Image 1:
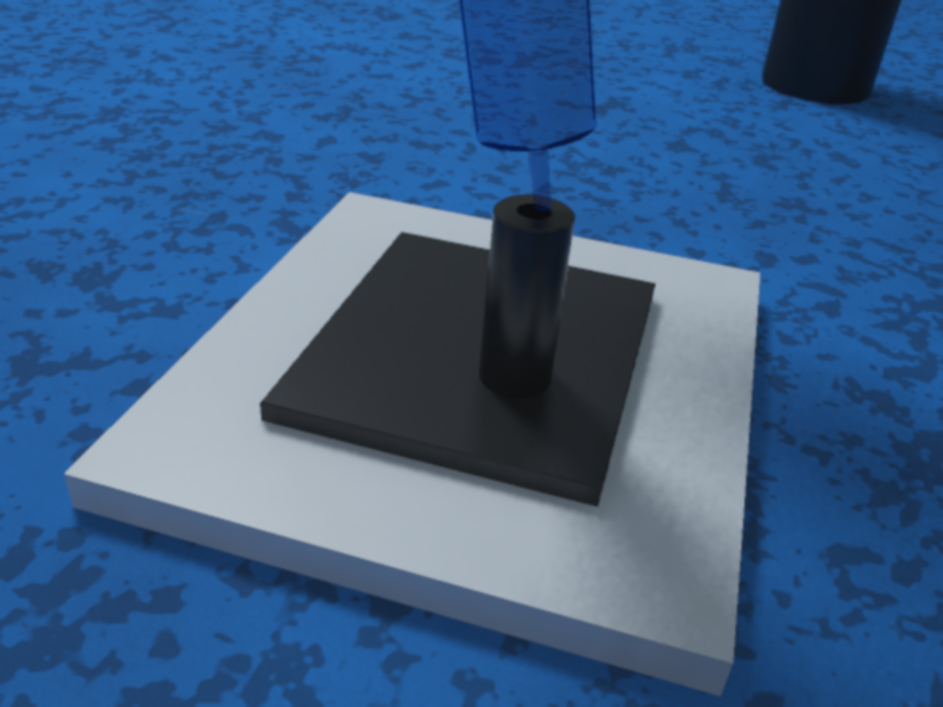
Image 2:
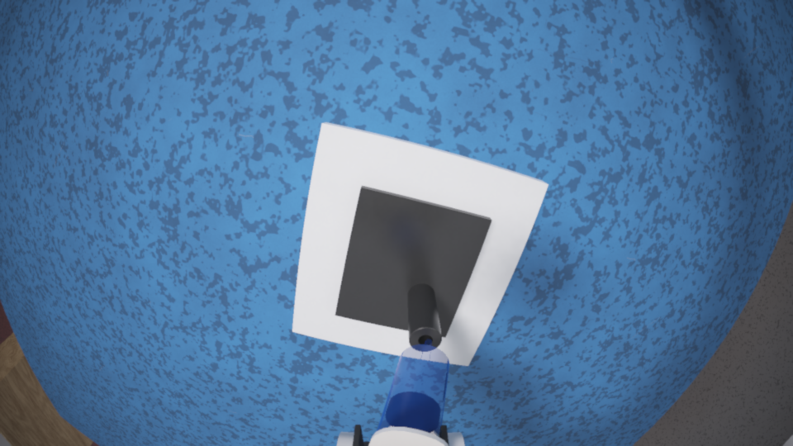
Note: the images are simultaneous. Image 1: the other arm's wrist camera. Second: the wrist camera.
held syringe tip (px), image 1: (543, 207)
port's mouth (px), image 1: (534, 211)
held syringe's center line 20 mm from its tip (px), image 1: (534, 107)
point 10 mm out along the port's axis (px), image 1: (539, 163)
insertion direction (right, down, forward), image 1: [-0.07, 0.82, 0.57]
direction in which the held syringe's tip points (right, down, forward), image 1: [0.13, 0.83, 0.54]
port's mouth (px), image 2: (425, 340)
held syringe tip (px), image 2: (428, 341)
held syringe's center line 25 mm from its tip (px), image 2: (421, 377)
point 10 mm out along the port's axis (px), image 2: (426, 354)
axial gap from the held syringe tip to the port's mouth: 1 mm
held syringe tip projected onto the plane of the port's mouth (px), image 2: (428, 340)
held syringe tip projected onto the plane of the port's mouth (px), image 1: (542, 211)
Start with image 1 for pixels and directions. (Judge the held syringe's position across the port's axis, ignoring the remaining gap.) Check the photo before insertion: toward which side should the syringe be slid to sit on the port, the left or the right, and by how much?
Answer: The left, 2 mm
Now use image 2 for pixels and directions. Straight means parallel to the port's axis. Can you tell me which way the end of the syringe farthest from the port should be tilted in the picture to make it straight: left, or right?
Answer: Right
